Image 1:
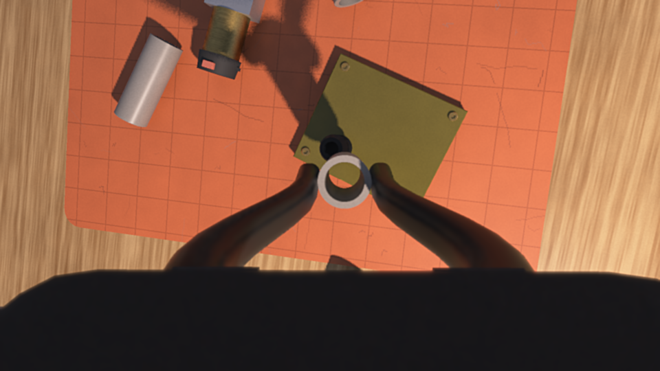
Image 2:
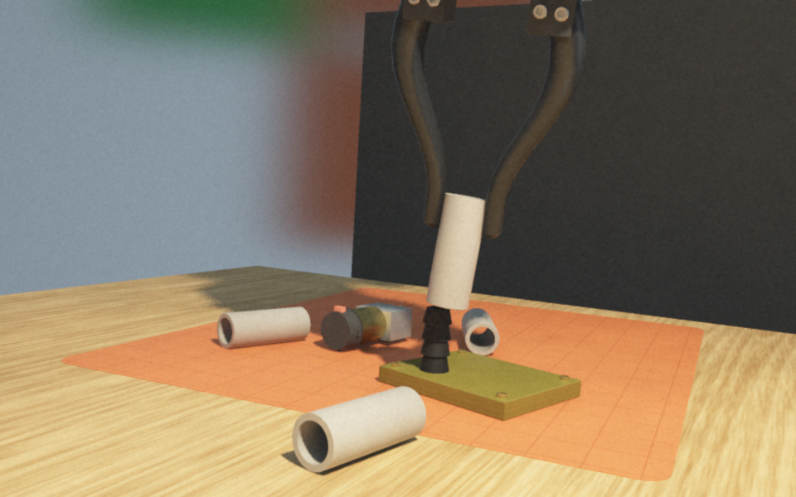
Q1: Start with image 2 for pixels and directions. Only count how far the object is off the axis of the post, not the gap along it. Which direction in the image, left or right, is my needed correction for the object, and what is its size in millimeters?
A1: Left, 3.8 mm

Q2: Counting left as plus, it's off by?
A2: -3.8 mm

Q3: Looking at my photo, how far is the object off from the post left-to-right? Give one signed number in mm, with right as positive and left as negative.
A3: +3.8 mm

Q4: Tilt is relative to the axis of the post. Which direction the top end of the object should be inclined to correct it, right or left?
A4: It should be inclined to the left.

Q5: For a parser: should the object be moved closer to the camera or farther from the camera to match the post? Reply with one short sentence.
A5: It should be moved farther from the camera.

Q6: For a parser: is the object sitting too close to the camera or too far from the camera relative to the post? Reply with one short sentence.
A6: It is too close to the camera.

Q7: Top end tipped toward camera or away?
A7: toward
